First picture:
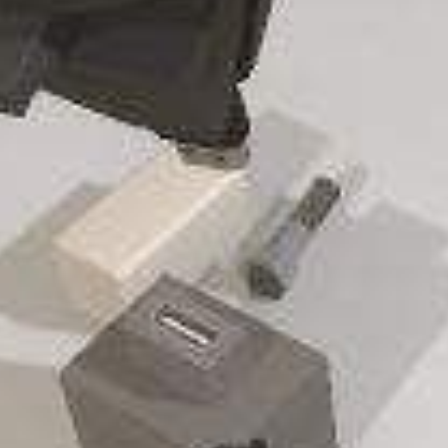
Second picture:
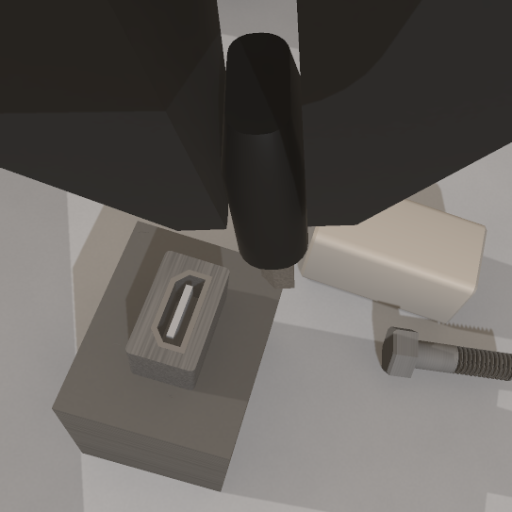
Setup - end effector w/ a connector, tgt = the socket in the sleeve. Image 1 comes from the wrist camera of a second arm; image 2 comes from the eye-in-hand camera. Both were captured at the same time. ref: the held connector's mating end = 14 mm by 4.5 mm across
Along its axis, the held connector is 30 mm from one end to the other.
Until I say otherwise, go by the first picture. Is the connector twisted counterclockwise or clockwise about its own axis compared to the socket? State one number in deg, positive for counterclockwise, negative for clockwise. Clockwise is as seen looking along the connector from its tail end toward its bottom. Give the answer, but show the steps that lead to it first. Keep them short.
Across its bottom, its midline runs from (179, 153) to (247, 166)
Matched to the socket, that would run from (184, 145) to (242, 173)
So it's rolled about 16° counterclockwise
Answer: 16
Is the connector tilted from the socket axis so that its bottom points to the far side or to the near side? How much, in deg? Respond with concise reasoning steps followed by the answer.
If it were straight, the connector would be seen about 49° from end-on
It's seen about 41° from end-on
Its tail end leans 49 - 41 = 8° to the near side, so its bottom points to the far side
Answer: far side, 8 degrees
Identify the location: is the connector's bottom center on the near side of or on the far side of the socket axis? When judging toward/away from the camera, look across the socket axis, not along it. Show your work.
The first picture: bottom at (213, 159), socket at (184, 327)
The second picture: bottom at (278, 246), socket at (179, 308)
Let g be the gap along the axis, d the offset away from the first picture's camera, and s the offset to the right in the first picture
s ≈ 11.6 mm
In the first picture it looks 29.5 mm out along the axis: 0.69 g + 0.72 d - 0.02 s = 29.5
In the second picture it looks 13.9 mm across the axis (right is positive): 0.89 d + 0.45 s = 13.9
Solving: g = 32.9 mm, d = 9.8 mm
Answer: far side
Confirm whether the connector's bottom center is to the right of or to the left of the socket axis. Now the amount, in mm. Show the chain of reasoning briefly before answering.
Bottom at (213, 159), socket at (184, 327)
Gap along the axis ≈ 32.8 mm
Pushed straight in, it lands at (234, 282)
Its miss has a component of 57.3 px right
Scale that way ≈ 4.96 px/mm
Offset = 57.3 / 4.96 = 11.6 mm
Answer: right, 11.6 mm
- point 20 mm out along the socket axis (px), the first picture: (169, 255)
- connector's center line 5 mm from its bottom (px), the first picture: (206, 142)
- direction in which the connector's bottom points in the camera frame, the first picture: [0.11, 0.46, 0.88]
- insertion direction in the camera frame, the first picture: [0.02, 0.61, 0.80]
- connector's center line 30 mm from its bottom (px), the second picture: (258, 83)
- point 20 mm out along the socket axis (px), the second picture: (178, 255)
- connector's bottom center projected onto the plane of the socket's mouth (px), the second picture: (255, 335)
